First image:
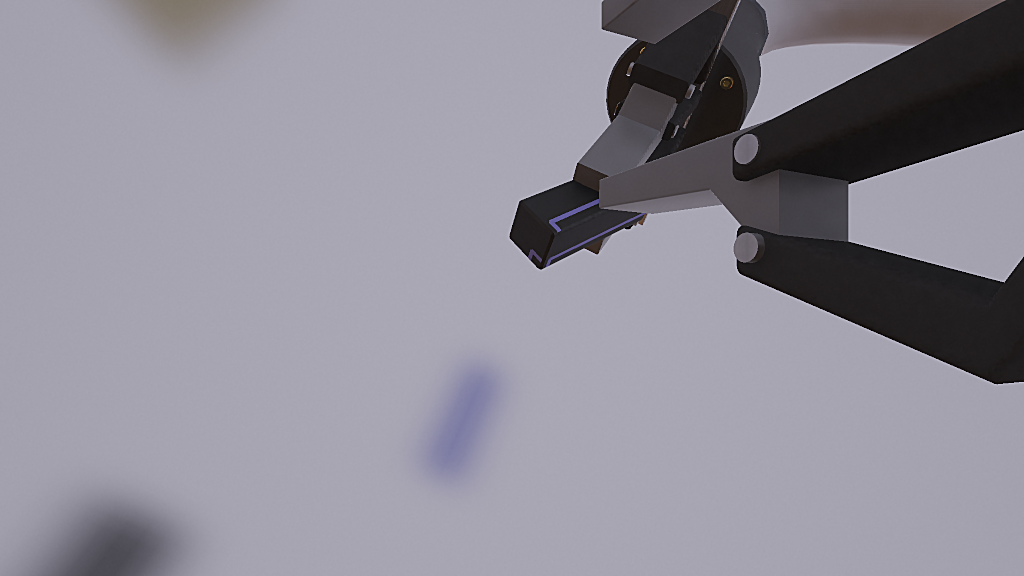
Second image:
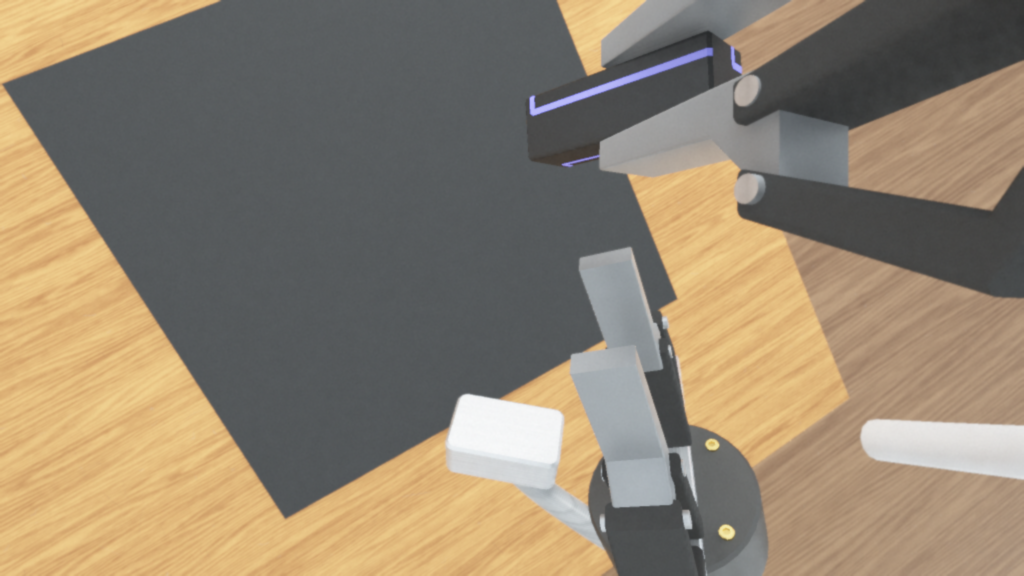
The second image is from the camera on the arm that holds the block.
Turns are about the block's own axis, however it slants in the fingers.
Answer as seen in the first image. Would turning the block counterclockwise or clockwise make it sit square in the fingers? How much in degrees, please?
Counterclockwise, 4.7°
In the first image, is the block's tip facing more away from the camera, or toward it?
Toward
